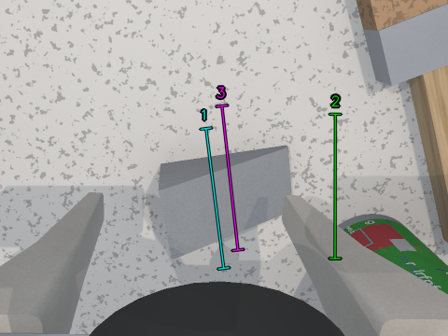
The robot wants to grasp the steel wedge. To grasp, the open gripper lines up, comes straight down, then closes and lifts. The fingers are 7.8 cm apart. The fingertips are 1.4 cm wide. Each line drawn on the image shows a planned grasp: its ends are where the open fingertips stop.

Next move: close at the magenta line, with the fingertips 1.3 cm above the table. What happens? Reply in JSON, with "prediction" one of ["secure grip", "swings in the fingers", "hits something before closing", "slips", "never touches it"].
{"prediction": "secure grip"}
